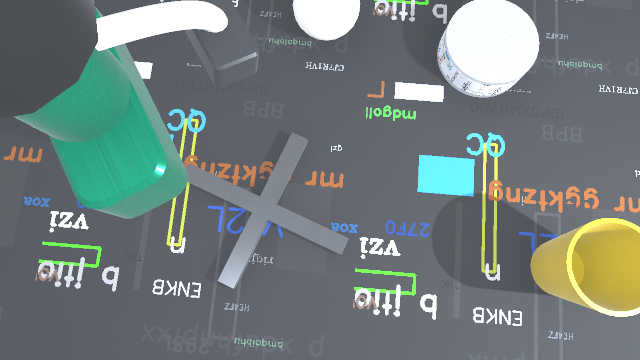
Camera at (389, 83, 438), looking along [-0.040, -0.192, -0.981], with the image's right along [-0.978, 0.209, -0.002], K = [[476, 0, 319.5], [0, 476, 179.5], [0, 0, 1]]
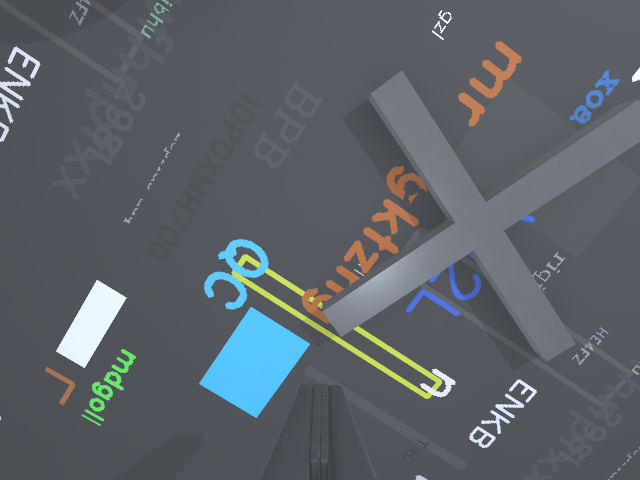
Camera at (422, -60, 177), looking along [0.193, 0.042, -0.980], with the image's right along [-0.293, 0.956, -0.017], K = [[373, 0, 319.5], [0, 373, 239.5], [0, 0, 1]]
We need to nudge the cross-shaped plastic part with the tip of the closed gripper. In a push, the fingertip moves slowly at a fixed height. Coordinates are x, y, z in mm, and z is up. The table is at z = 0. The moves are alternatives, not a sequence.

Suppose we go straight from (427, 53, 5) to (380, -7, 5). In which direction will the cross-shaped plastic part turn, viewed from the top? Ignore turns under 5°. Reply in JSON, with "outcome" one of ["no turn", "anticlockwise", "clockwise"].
{"outcome": "anticlockwise"}

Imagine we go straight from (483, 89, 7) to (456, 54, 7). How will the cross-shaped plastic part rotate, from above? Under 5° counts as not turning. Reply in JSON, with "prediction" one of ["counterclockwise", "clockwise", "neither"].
{"prediction": "neither"}

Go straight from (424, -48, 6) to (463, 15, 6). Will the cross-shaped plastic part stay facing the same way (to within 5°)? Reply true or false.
false

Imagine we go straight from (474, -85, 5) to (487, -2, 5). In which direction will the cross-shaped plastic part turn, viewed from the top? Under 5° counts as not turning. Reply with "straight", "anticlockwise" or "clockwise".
anticlockwise

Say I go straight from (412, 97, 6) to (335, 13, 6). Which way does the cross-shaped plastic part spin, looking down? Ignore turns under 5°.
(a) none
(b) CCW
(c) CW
b

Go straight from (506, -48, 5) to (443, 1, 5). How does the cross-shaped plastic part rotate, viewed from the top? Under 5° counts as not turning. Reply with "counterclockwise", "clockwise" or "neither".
neither

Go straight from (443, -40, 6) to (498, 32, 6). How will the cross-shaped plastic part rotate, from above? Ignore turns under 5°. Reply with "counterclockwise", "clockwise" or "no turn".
counterclockwise
